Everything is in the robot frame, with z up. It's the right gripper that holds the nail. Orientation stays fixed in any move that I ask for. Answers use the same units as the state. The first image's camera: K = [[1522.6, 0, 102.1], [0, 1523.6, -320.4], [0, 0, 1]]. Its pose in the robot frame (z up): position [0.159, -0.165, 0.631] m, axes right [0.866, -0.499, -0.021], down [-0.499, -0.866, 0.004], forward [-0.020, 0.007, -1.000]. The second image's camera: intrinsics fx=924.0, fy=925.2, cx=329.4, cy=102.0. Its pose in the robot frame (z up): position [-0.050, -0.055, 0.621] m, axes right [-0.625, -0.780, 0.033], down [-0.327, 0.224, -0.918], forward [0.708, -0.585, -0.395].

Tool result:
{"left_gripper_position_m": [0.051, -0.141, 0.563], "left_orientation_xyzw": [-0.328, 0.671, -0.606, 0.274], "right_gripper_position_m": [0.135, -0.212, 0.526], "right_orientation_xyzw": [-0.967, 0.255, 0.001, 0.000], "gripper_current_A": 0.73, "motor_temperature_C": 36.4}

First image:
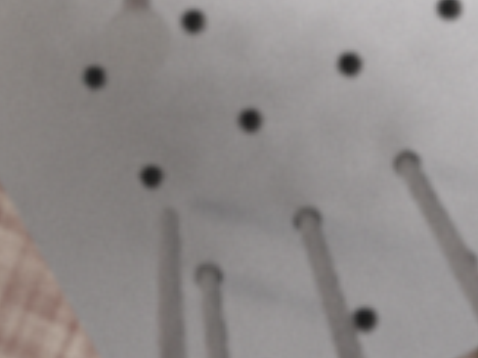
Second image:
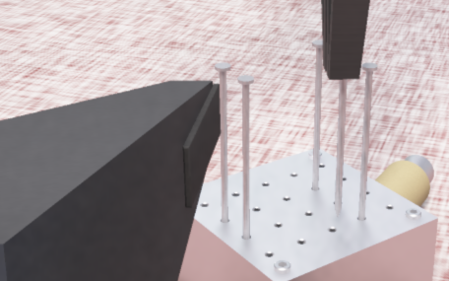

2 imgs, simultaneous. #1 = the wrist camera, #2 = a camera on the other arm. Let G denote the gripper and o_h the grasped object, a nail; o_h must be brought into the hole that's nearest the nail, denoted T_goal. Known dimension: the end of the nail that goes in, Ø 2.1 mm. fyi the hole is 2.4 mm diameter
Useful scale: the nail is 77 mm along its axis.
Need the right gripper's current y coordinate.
-0.212 m

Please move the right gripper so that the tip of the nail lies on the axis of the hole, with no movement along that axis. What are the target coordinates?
[0.135, -0.210, 0.526]

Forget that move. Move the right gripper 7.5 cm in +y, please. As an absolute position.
[0.135, -0.137, 0.526]
